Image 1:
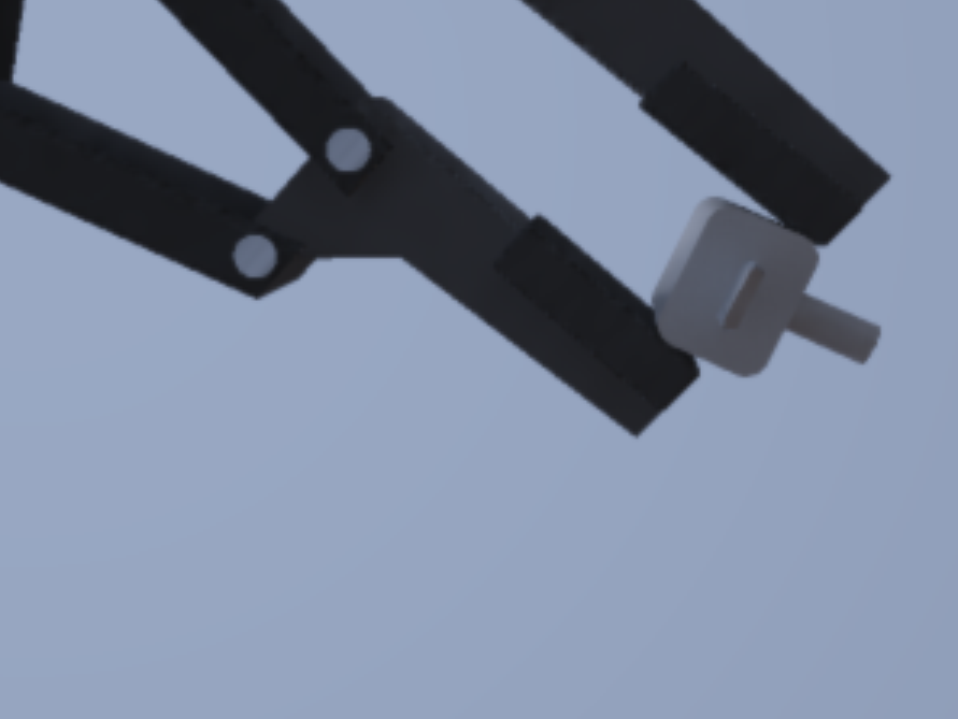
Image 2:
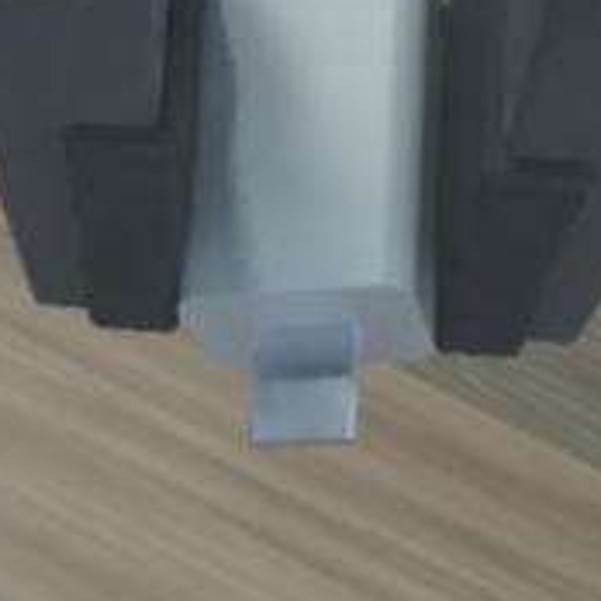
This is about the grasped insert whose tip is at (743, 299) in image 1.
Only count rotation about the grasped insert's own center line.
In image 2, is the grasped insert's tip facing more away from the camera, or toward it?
Toward
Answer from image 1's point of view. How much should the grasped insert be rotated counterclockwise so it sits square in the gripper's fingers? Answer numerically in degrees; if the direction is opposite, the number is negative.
-16
